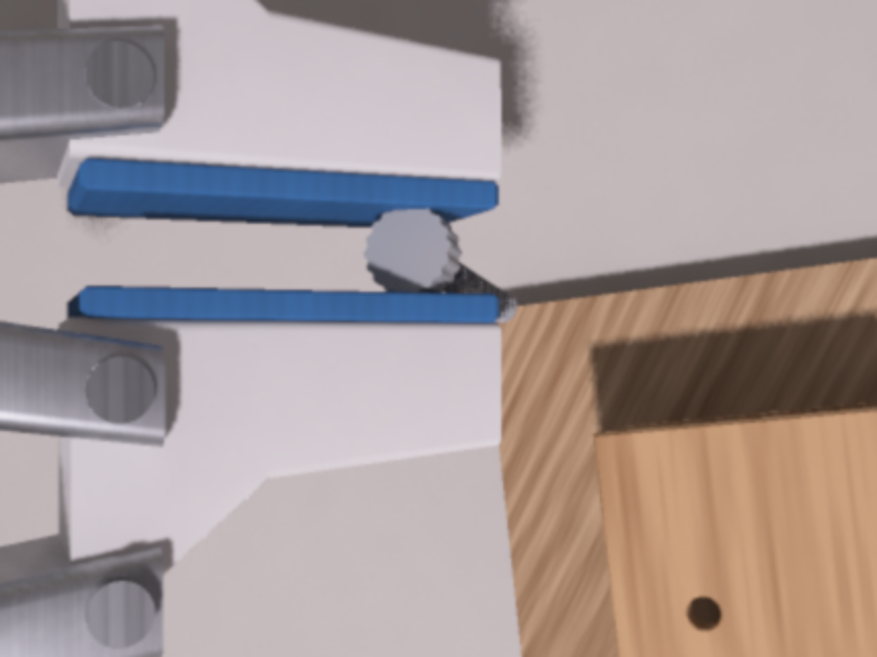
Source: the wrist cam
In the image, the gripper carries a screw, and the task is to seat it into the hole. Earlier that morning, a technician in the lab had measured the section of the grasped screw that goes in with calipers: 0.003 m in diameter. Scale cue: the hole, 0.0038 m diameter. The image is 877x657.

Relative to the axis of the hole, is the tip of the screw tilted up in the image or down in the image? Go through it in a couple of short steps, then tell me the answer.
Tip at (503, 308)
20 mm back along its center line: (437, 267)
If it were straight, that would be at (434, 297)
The difference has a component of 29.4 px up in the image
At about 11.97 px/mm, that's 29.4 / 11.97 = 2.5 mm
Its rear end leans asin(2.5 / 20) = 7° that way, so its tip points down in the image
So: Down
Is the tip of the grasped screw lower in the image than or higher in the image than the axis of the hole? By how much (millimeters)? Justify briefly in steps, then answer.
Tip at (503, 308), hole at (703, 613)
Gap along the axis ≈ 24.4 mm
Pushed straight in, it lands at (561, 317)
Its miss has a component of 291.2 px up in the image
Scale that way ≈ 8.58 px/mm
Offset = 291.2 / 8.58 = 33.9 mm
So: Higher, 33.9 mm
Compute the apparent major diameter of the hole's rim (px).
35 px
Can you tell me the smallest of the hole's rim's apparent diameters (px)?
32 px
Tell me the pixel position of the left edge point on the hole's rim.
(686, 612)
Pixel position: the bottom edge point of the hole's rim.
(703, 629)
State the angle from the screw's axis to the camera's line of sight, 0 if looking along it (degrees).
19°
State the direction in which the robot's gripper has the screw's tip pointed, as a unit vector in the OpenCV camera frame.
[0.35, 0.12, 0.93]
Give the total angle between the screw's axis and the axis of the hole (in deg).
7°
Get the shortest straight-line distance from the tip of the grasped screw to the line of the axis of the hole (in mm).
37.7 mm
